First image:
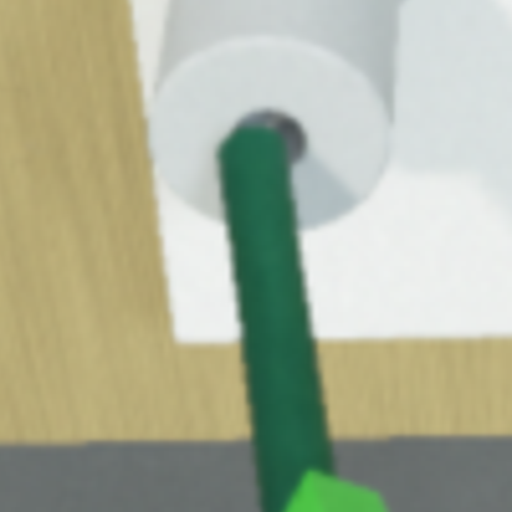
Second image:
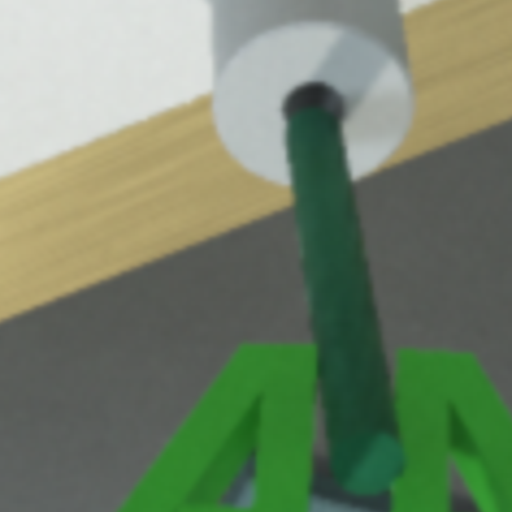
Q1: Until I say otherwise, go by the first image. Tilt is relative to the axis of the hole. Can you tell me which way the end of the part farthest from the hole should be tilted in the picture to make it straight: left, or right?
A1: Left
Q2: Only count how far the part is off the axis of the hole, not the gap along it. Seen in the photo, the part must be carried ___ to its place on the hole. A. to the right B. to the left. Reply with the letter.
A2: A
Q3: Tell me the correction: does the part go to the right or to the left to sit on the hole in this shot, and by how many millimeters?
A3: To the right, 1.0 millimeters
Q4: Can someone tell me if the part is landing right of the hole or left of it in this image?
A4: It's landing left of it.
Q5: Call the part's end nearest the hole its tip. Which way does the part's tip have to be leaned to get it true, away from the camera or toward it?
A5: Away
